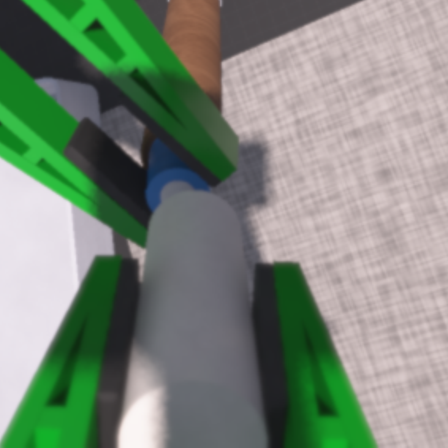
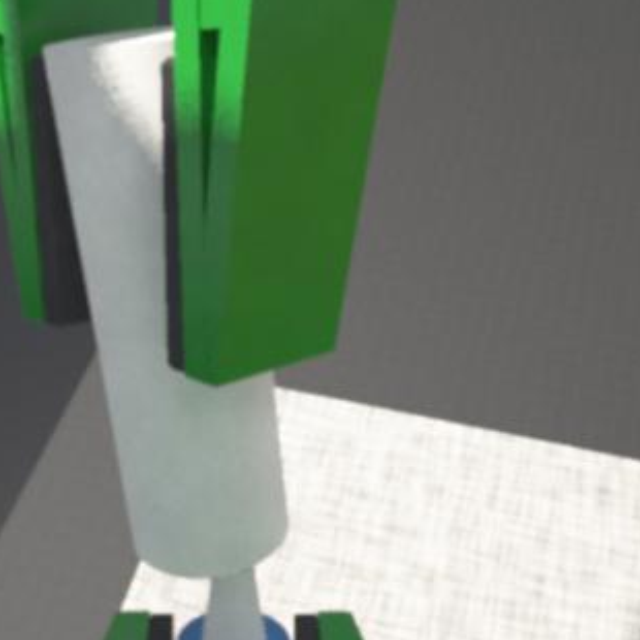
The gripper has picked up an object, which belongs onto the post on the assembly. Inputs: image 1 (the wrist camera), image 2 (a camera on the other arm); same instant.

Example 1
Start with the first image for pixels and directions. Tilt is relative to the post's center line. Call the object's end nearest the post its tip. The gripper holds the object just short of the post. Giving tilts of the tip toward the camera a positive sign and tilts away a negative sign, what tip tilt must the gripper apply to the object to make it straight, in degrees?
+8°
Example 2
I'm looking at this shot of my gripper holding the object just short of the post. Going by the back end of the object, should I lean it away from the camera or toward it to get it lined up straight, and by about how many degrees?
Away from the camera, 8°
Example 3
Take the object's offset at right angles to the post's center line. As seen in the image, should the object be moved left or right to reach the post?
Left
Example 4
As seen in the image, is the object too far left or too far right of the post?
Too far right
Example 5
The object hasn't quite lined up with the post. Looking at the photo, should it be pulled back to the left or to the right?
It should be pulled back to the left.
